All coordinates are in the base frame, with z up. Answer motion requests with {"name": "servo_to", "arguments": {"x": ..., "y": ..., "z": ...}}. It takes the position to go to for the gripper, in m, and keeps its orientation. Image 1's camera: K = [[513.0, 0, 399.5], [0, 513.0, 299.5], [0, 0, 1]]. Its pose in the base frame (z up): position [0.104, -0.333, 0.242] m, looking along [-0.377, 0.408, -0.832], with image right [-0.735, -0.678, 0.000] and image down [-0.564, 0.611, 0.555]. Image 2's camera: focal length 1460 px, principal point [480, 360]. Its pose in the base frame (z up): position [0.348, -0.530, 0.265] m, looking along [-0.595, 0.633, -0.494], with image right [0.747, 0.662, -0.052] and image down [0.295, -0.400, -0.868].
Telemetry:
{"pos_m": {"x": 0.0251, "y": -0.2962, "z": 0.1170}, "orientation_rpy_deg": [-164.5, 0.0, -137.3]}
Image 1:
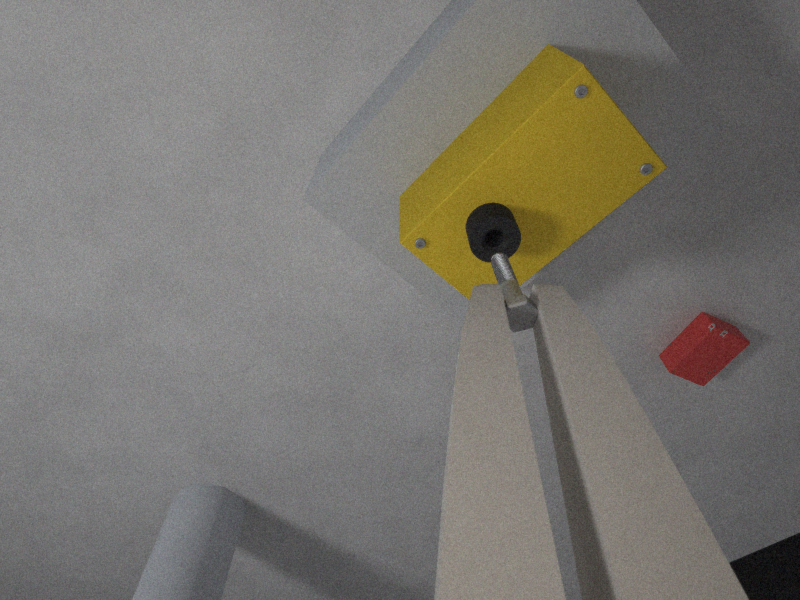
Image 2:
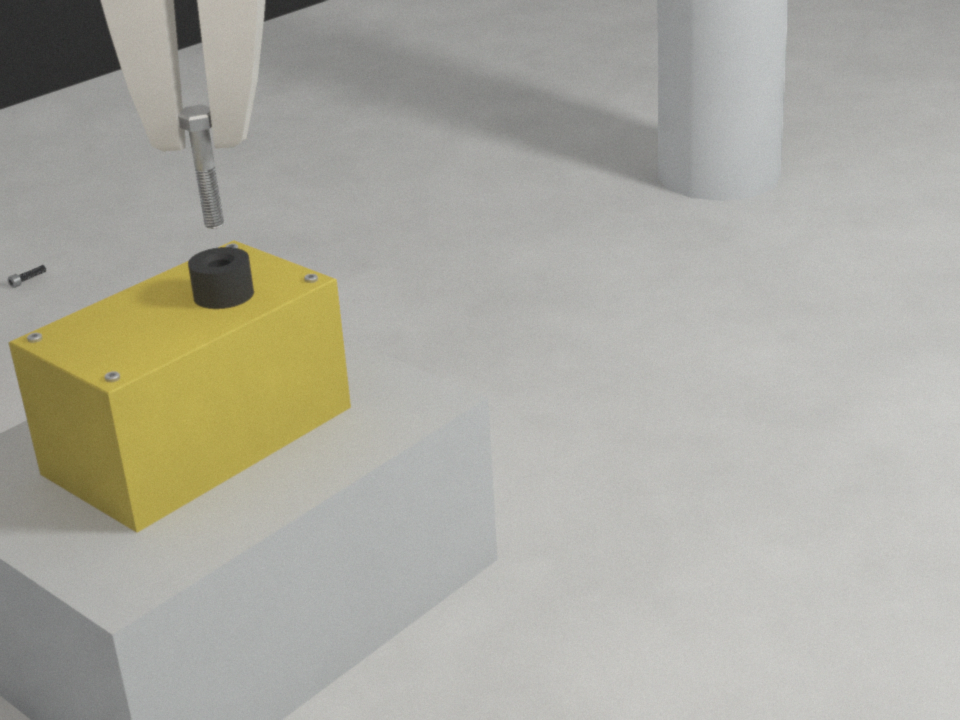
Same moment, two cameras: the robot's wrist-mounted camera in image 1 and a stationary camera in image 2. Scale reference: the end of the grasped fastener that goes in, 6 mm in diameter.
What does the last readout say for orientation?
[-164.5, 0.0, -137.3]
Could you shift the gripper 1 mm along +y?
{"name": "servo_to", "arguments": {"x": 0.0251, "y": -0.2952, "z": 0.1170}}
